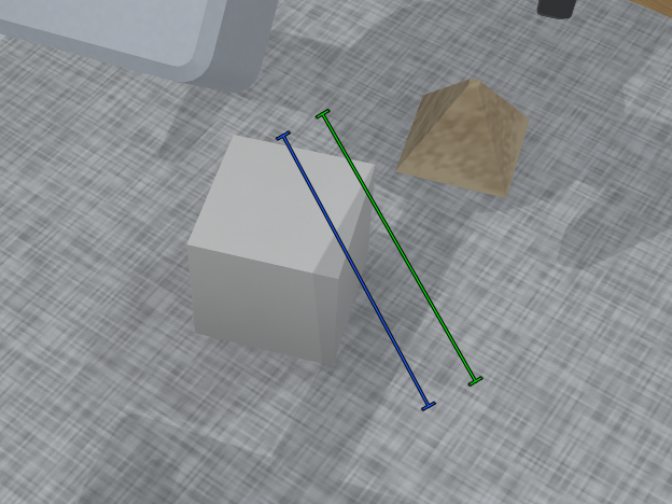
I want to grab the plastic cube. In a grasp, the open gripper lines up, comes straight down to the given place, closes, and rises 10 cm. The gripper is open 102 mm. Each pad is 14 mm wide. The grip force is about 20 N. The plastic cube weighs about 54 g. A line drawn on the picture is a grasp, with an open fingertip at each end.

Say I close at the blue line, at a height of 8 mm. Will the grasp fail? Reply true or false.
true
